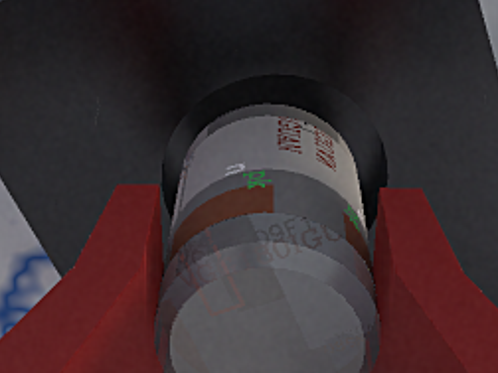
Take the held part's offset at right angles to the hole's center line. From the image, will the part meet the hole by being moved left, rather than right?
No

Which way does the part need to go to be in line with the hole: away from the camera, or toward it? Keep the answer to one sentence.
It needs to go away from the camera.

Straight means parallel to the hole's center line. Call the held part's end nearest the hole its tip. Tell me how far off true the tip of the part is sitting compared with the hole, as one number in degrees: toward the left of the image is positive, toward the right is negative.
-2°

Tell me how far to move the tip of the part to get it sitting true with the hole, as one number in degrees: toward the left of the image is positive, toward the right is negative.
2°
